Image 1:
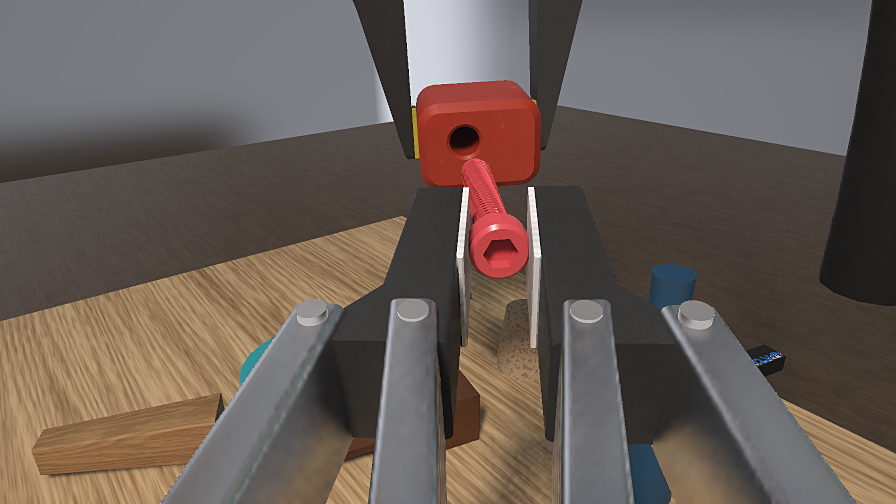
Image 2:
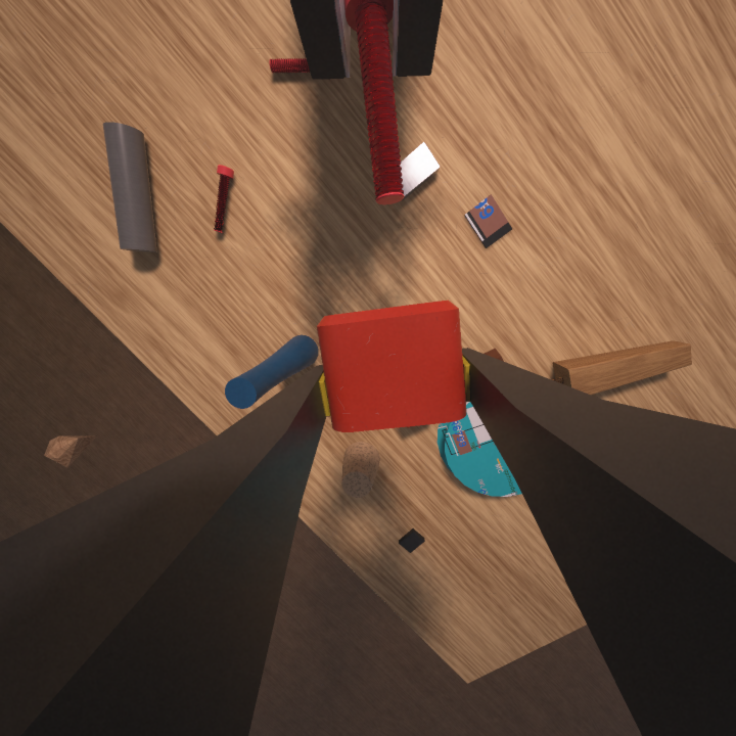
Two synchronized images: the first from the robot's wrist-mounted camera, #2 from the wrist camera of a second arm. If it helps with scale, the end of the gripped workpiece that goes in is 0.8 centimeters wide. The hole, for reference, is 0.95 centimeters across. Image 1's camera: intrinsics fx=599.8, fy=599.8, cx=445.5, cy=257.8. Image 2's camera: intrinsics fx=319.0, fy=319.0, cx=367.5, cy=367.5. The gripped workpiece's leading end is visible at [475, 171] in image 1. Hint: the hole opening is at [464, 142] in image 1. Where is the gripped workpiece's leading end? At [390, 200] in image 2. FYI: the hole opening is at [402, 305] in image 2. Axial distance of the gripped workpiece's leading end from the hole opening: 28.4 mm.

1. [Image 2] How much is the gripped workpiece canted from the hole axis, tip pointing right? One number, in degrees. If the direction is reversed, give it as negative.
0
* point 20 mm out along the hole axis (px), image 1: [471, 162]
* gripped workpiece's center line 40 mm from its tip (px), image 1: [494, 233]
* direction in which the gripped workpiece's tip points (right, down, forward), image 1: [-0.06, -0.46, 0.89]
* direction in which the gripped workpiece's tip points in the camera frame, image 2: [0.13, 0.98, 0.18]
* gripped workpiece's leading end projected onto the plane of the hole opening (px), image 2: [401, 306]
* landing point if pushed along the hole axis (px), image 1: [466, 142]
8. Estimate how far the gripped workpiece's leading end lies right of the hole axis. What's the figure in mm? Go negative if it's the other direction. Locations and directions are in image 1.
0.4
